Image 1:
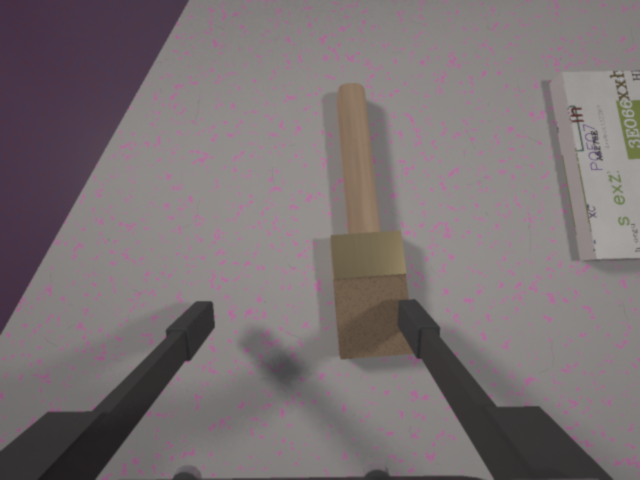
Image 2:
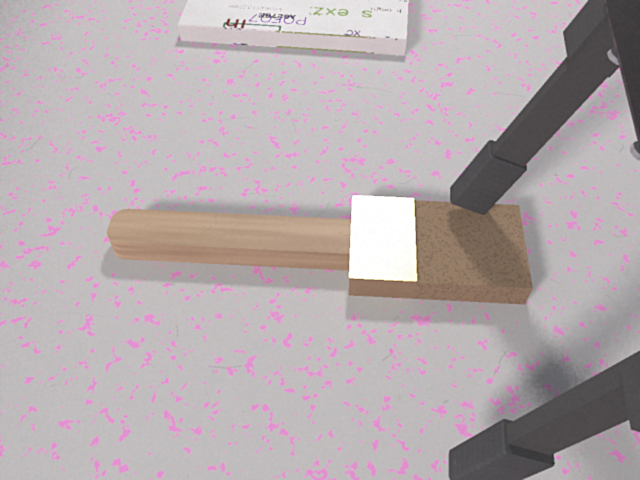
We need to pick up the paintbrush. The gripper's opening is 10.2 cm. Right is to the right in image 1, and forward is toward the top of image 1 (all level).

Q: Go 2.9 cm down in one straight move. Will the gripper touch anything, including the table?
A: Yes.
